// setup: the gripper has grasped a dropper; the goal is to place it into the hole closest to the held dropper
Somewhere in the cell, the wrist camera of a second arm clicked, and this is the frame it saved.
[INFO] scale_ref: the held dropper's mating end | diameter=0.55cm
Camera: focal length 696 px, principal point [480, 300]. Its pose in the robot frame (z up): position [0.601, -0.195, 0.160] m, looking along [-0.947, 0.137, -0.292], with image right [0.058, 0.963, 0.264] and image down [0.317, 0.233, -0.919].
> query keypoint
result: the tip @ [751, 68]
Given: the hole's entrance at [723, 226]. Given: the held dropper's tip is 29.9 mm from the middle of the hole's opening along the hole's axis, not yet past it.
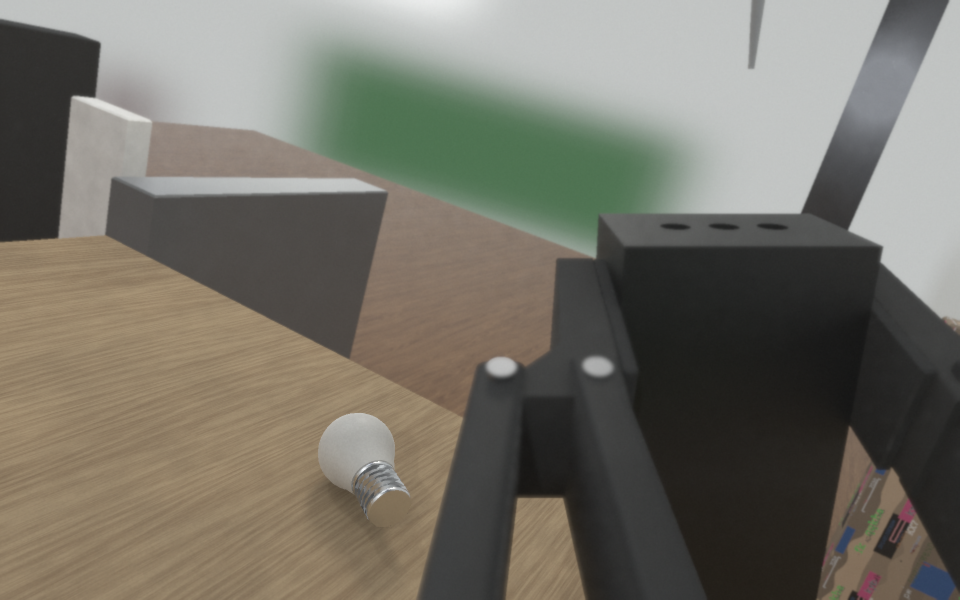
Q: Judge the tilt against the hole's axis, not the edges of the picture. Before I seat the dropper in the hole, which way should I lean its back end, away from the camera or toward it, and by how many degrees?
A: Away from the camera, by 4 degrees.

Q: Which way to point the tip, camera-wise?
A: Toward the camera.

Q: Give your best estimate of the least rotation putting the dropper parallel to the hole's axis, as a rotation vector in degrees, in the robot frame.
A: [-2, -3, -1]

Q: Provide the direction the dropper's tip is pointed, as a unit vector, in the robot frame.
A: [-0.05, 0.30, -0.95]

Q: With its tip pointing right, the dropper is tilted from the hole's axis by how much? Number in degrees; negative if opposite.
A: 1

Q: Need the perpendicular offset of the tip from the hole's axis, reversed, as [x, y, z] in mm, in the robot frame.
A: [-0.1, -1.7, -0.5]

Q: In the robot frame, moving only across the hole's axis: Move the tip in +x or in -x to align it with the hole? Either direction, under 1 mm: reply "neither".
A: neither

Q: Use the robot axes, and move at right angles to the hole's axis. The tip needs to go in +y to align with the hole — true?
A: No

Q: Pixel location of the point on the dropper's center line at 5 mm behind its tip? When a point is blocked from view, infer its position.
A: [754, 40]

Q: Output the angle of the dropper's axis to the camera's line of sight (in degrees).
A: 86 degrees

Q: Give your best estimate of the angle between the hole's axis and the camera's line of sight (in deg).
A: 78 degrees

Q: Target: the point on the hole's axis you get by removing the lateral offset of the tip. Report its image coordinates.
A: [741, 68]

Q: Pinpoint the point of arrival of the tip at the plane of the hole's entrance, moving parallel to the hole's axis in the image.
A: [732, 226]
